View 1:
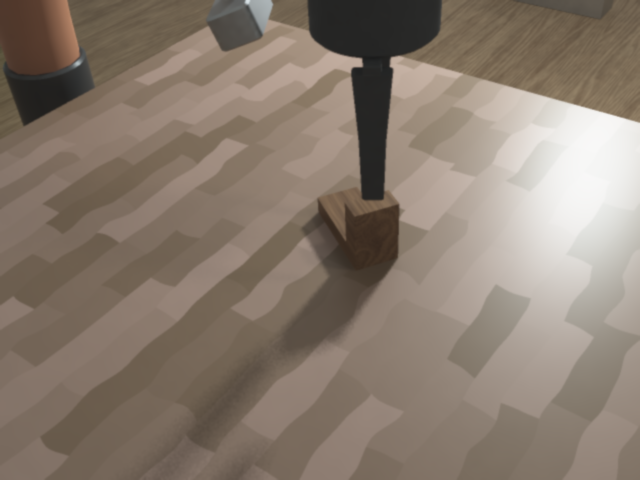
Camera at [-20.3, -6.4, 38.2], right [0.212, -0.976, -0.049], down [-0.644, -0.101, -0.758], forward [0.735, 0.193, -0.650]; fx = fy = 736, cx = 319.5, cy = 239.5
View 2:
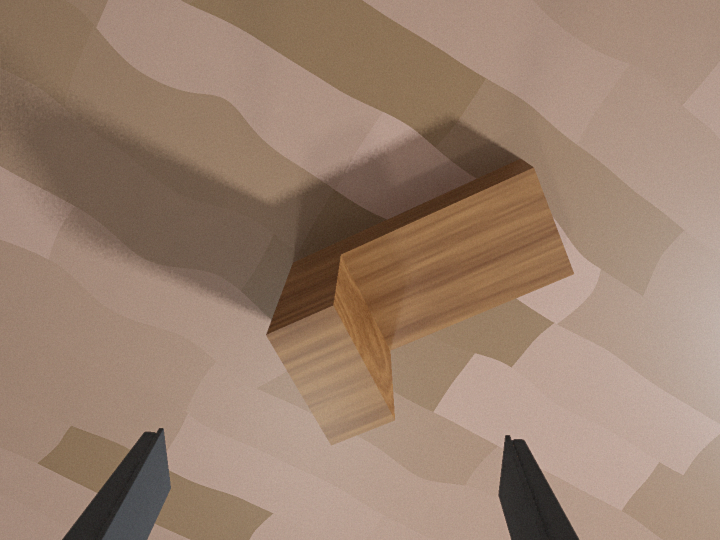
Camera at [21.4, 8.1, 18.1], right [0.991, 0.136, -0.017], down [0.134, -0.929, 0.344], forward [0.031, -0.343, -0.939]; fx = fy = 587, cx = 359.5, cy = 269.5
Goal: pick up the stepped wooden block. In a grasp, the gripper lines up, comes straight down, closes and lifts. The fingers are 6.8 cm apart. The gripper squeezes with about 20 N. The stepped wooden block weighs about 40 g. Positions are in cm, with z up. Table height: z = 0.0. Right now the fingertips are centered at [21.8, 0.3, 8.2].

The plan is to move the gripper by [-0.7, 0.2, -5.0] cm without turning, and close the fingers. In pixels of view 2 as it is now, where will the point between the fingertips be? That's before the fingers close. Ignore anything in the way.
[319, 337]

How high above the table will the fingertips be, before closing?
3.2 cm

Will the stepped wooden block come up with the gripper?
Yes
